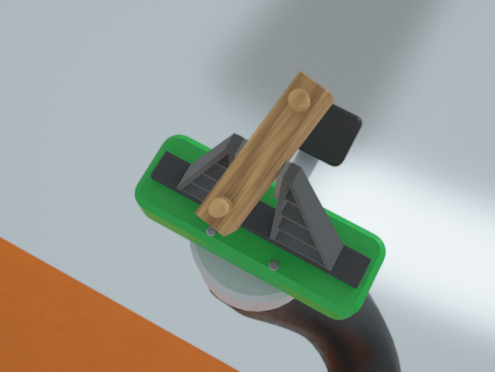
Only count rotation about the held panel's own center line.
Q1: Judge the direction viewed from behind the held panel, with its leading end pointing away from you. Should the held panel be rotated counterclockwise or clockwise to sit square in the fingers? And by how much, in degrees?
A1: Clockwise, 10.1 deg
